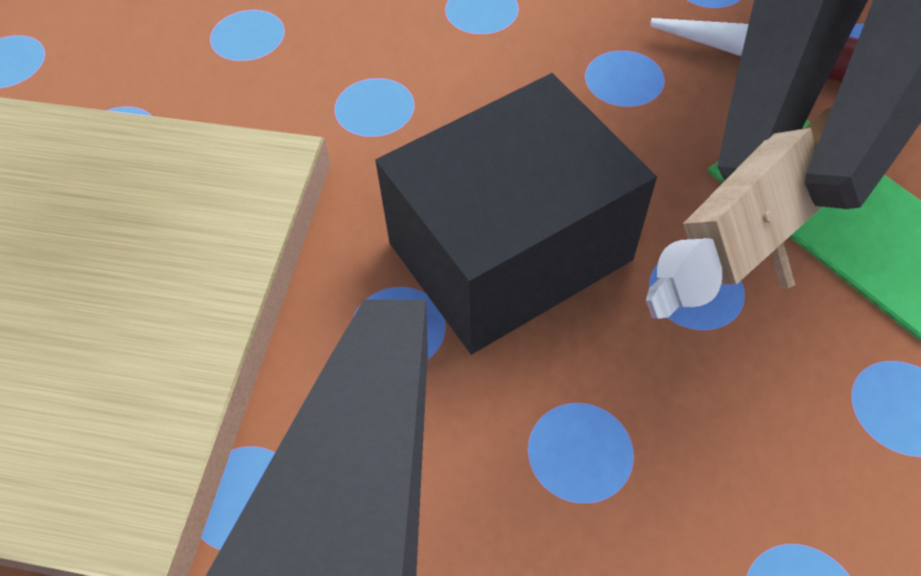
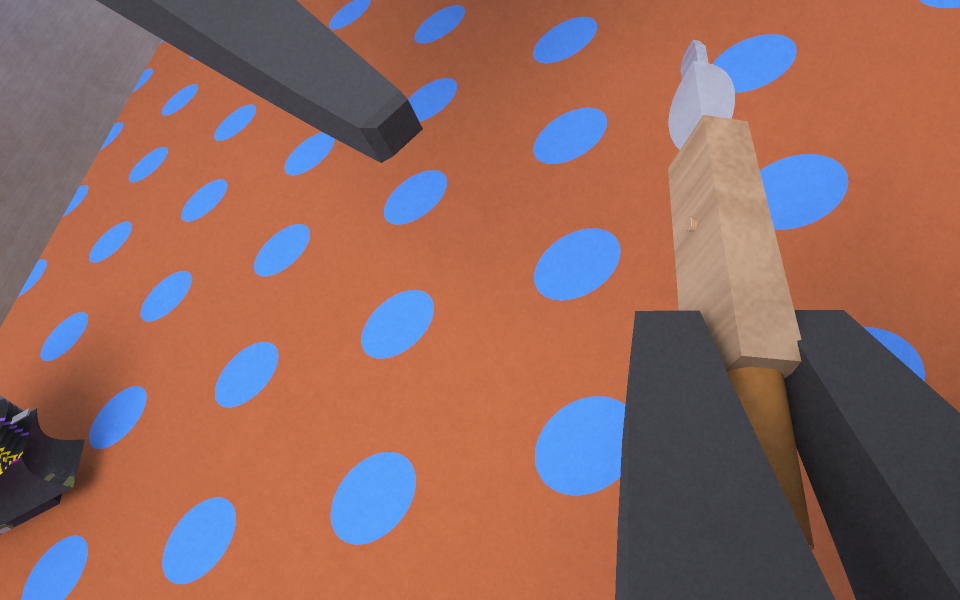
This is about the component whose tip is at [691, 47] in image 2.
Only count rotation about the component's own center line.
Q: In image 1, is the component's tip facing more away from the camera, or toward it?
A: toward

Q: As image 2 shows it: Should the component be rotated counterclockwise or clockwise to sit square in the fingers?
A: counterclockwise

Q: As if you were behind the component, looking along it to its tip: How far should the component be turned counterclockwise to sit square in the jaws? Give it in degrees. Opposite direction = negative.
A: 12

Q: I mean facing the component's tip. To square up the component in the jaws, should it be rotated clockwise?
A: yes
